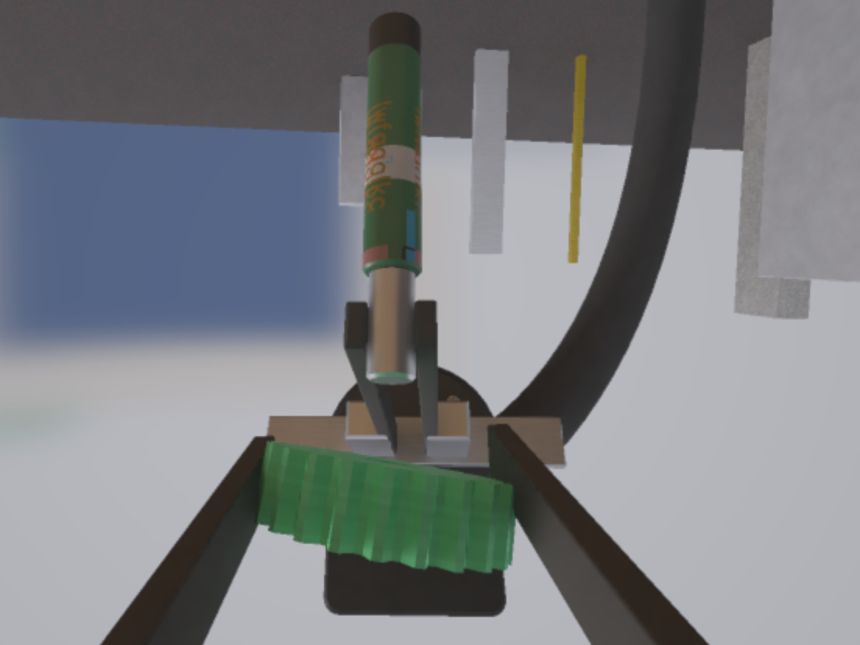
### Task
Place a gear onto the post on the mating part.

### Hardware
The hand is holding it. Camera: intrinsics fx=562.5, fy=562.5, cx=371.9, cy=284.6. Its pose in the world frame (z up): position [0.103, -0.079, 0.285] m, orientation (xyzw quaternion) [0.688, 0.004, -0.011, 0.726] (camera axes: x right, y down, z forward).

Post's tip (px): (390, 380)
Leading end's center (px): (391, 462)
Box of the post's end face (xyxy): [369, 376, 411, 384]
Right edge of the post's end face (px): (412, 381)
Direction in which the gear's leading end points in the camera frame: [0.16, -0.95, 0.26]
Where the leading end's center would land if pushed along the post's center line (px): (391, 376)

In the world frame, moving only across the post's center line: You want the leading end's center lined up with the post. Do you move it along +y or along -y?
-y

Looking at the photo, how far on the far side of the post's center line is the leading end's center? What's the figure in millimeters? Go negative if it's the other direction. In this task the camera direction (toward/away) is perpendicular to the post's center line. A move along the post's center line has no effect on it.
-4.3

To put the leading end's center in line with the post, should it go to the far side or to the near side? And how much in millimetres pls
4.3 mm to the far side

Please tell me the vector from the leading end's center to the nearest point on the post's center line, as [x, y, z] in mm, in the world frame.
[-0.1, -4.0, 1.7]

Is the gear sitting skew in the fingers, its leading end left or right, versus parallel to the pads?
Right

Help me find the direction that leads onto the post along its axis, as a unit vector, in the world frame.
[0.00, -0.39, -0.92]

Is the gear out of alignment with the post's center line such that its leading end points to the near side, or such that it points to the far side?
Near side
